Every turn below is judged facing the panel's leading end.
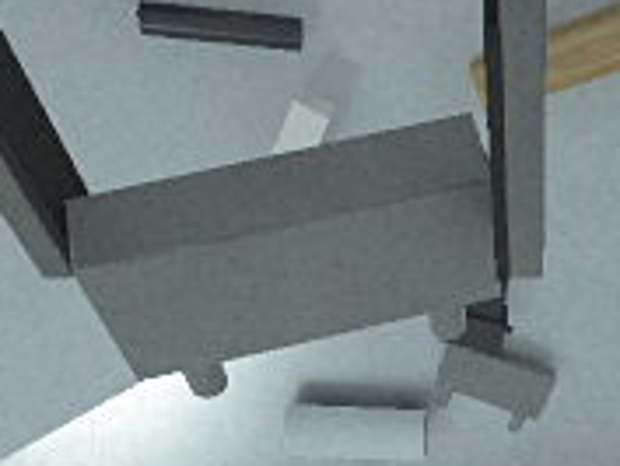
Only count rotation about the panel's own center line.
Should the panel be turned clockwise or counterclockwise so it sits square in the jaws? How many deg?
Counterclockwise, 16°
